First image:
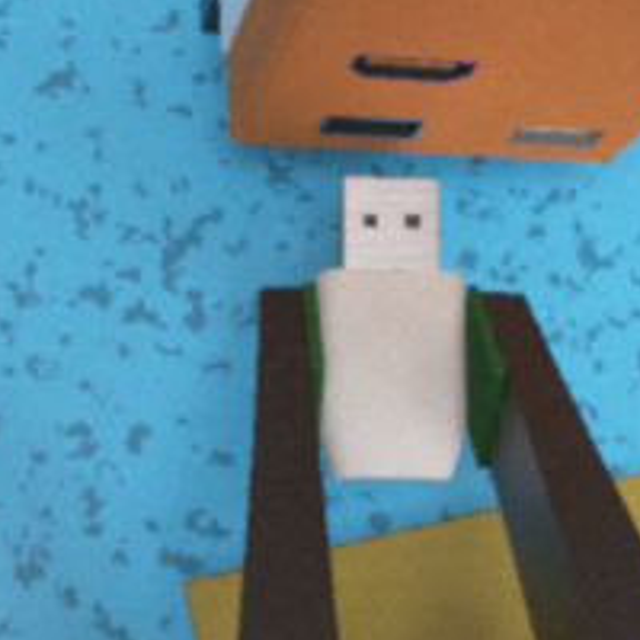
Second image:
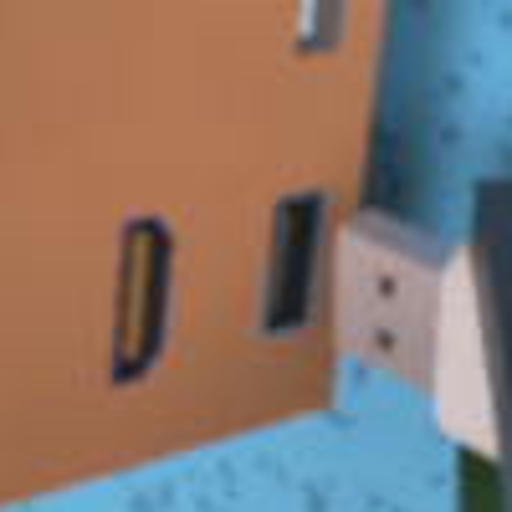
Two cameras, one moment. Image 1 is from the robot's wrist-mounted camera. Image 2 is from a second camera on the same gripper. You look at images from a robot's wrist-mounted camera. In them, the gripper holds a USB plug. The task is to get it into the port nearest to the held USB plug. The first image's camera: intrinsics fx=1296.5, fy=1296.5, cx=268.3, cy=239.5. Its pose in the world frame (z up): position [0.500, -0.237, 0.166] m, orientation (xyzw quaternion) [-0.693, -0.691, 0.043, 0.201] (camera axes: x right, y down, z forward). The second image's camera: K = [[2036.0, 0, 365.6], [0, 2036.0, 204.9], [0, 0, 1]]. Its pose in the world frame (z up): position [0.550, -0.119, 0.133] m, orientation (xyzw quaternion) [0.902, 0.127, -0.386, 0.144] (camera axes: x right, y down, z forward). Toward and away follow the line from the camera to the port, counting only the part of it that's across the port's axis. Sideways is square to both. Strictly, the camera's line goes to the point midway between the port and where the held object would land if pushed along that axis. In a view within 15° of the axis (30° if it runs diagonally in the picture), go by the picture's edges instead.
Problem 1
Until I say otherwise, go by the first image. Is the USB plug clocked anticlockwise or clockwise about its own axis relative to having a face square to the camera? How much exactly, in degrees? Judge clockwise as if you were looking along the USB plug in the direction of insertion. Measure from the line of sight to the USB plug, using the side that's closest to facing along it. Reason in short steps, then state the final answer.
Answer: Across its tip, its midline runs from (341, 180) to (435, 182)
Square to the camera, that would run from (341, 182) to (436, 181)
So it's rolled about 8° clockwise
Final answer: 8 deg clockwise
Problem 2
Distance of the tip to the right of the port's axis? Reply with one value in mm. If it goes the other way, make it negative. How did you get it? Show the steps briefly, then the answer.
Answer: Tip at (388, 181), port at (371, 127)
Gap along the axis ≈ 7.5 mm
Pushed straight in, it lands at (384, 127)
Its miss has a component of 12.7 px to the right
Scale that way ≈ 7.83 px/mm
Offset = 12.7 / 7.83 = 1.6 mm
Final answer: 1.6
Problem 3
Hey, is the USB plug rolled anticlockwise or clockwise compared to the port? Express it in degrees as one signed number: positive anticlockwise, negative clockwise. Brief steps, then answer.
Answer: Across its tip, its midline runs from (341, 180) to (435, 182)
Matched to the port, that would run from (342, 178) to (433, 184)
So it's rolled about 10° anticlockwise
Final answer: 10
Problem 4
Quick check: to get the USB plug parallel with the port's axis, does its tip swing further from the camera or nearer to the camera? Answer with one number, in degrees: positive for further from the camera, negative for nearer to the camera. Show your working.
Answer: If it were straight, the USB plug would be seen about 68° from end-on
It's seen about 75° from end-on
Its rear end leans 75 - 68 = 7° further from the camera, so its tip points nearer to the camera
Final answer: 7
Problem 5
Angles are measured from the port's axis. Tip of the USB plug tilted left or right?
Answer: Right
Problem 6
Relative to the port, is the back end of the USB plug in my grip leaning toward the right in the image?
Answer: No
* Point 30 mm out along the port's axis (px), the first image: (388, 354)
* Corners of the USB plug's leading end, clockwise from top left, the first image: (343, 175), (438, 178), (432, 187), (339, 184)
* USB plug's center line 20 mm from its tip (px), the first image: (389, 338)
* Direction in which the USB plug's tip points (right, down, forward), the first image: [0.01, -0.98, 0.22]
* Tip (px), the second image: (351, 277)
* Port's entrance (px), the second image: (292, 263)
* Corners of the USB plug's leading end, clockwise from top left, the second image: (334, 226), (370, 206), (366, 327), (332, 348)
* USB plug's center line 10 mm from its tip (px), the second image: (443, 322)
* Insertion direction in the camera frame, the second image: [-0.67, -0.34, 0.66]
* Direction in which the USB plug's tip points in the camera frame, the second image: [-0.76, -0.34, 0.56]
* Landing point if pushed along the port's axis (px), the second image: (293, 246)
